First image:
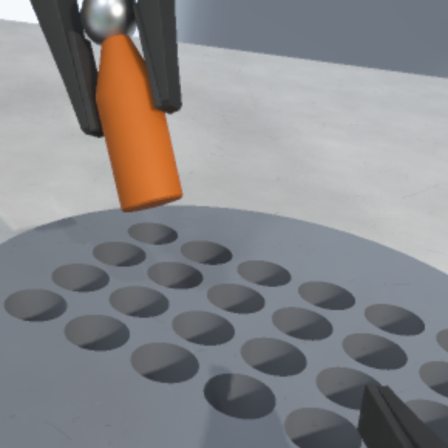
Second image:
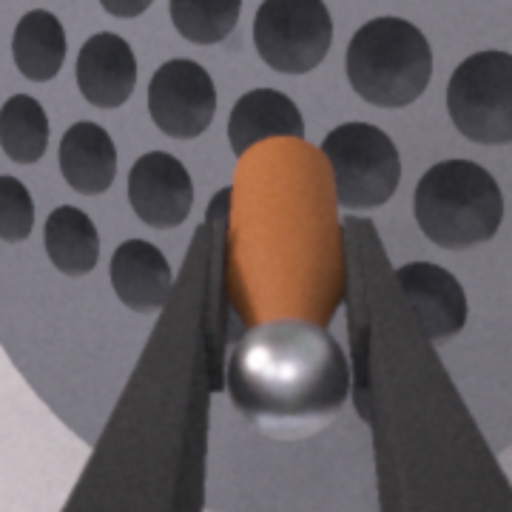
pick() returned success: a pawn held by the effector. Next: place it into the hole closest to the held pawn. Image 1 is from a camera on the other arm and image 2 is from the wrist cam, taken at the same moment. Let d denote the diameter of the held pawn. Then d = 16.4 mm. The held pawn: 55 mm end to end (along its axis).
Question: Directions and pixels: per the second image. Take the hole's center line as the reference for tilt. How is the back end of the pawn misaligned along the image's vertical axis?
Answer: Tilted down

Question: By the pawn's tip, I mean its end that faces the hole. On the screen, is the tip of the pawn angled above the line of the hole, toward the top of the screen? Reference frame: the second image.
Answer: Yes

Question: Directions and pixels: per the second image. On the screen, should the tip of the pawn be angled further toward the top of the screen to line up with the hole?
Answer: No

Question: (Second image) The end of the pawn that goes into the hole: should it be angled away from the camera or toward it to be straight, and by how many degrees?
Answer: Toward the camera, 18°

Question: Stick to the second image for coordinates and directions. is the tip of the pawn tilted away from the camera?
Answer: yes

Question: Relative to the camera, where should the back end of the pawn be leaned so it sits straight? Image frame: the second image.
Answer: Away from the camera

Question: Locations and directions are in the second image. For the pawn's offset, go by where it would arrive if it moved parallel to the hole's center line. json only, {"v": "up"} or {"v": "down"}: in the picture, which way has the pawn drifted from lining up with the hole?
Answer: {"v": "up"}

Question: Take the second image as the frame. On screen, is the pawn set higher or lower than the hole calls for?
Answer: higher

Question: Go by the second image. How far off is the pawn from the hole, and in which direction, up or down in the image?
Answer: 2 mm up
